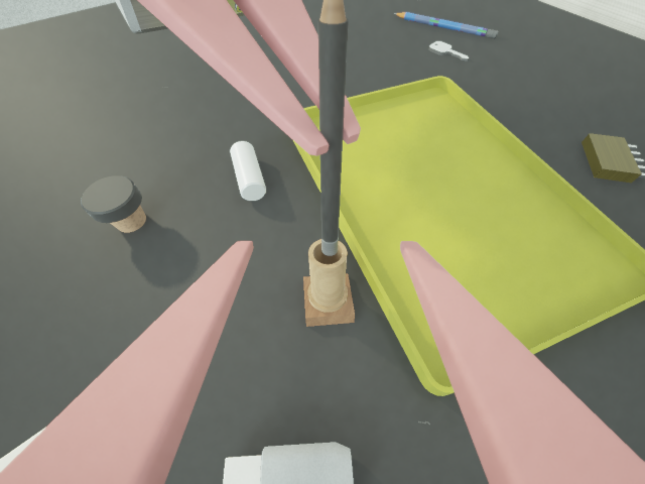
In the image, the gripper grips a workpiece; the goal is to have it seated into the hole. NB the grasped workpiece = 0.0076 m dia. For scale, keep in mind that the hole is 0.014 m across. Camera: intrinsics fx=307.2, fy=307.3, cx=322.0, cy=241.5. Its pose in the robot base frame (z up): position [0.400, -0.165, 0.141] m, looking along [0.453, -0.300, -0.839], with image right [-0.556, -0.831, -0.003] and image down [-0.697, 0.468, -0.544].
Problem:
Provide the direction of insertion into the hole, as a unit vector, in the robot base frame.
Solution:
[-0.12, 0.07, -0.99]
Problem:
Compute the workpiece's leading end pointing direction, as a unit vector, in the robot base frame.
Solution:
[-0.12, 0.07, -0.99]
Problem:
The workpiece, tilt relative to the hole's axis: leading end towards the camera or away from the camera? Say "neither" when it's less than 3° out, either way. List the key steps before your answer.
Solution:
If it were straight, the workpiece would be seen about 39° from end-on
It's seen about 39° from end-on
Its back end leans 39 - 39 = 0°
=> neither
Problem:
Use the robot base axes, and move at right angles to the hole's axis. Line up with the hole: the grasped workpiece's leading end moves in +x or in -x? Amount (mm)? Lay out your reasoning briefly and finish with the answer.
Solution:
Move right ≈ -1.0 mm, along [-0.57, -0.82, 0.01]
Move away from the camera ≈ 0.9 mm, along [0.82, -0.56, -0.14]
x: -1.0 × -0.57 + 0.9 × 0.82 = 1.3 mm
=> +x, 1.3 mm
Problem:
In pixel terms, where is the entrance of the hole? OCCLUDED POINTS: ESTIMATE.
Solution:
(327, 252)
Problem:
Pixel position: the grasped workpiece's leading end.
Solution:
(329, 250)
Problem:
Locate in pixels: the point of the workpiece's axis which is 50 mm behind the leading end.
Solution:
(331, 159)
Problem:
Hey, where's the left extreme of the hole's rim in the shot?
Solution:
(313, 252)
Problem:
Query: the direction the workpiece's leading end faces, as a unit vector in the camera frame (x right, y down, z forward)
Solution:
[0.01, 0.66, 0.75]
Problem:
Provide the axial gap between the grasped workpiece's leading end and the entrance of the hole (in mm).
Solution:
2.6 mm
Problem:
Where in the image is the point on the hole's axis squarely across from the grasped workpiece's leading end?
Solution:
(327, 249)
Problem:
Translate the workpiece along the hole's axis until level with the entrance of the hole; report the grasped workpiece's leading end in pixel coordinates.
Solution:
(329, 254)
